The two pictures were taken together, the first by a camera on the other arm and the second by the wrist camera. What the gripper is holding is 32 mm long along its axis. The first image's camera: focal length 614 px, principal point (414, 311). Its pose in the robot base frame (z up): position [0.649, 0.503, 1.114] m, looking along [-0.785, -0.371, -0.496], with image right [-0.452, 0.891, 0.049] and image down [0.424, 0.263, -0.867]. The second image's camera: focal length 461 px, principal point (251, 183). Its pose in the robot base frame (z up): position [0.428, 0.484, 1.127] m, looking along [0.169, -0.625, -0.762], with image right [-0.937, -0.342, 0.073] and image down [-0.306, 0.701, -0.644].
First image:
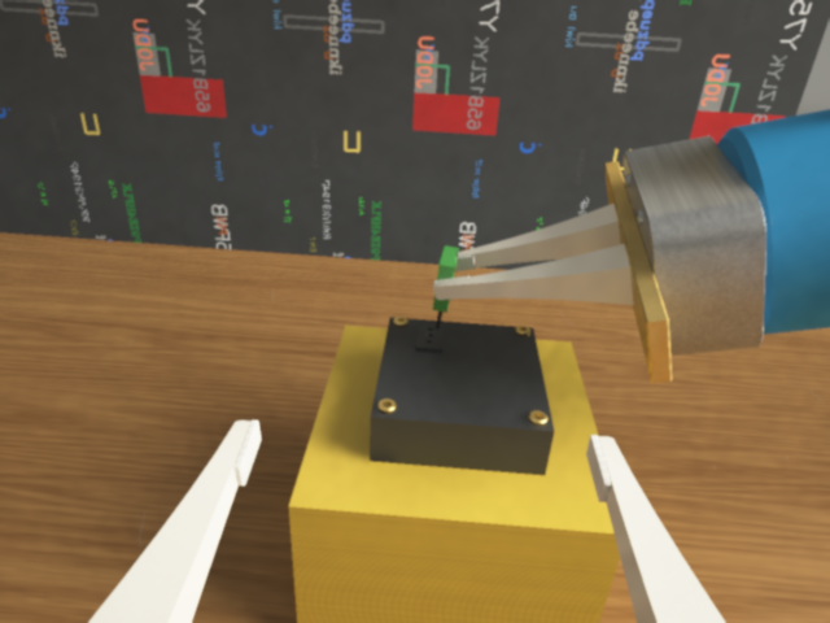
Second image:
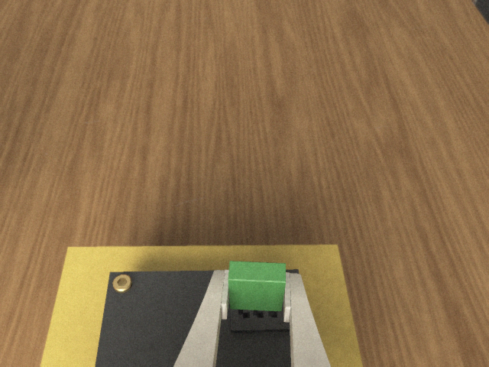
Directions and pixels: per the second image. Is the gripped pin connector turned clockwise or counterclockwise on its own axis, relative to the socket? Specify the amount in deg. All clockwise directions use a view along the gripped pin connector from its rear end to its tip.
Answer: 5.7° clockwise

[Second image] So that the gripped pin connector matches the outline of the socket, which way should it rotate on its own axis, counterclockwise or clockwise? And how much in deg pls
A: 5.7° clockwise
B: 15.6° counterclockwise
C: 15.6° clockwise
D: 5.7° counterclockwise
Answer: D

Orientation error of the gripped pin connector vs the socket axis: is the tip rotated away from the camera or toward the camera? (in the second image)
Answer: Away

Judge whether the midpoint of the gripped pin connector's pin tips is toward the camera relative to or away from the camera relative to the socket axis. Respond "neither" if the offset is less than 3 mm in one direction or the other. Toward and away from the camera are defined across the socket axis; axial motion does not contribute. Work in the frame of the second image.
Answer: Toward

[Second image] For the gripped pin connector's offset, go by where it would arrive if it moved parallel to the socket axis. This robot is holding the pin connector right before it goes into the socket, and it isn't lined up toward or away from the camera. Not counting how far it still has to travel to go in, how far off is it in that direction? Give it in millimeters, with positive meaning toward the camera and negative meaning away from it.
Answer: +4.0 mm

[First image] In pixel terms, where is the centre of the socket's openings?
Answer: (430, 334)

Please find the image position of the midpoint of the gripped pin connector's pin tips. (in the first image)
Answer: (439, 321)

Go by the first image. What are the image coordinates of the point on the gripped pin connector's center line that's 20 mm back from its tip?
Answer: (445, 281)

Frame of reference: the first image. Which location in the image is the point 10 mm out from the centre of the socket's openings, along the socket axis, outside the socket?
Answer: (431, 315)

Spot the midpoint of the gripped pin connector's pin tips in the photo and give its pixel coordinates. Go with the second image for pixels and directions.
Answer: (255, 313)

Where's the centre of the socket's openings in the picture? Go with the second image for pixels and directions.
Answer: (260, 314)

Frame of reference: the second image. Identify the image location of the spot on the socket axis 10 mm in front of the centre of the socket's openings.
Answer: (262, 302)

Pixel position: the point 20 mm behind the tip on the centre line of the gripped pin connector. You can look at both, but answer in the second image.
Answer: (256, 288)

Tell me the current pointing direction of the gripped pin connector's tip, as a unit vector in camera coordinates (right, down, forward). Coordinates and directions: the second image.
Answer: [-0.01, 0.60, 0.80]

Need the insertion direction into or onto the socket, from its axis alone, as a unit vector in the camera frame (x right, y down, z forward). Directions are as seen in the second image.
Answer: [-0.07, 0.64, 0.76]

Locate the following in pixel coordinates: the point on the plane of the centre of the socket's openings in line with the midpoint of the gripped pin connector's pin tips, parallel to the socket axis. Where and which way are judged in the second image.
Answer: (253, 323)

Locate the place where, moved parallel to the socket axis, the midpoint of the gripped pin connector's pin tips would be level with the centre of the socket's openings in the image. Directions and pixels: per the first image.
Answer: (437, 338)

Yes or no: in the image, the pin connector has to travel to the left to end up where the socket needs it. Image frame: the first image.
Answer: Yes

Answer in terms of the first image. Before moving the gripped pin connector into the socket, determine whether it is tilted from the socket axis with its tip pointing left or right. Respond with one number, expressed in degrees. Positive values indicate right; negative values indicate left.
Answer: -3.4
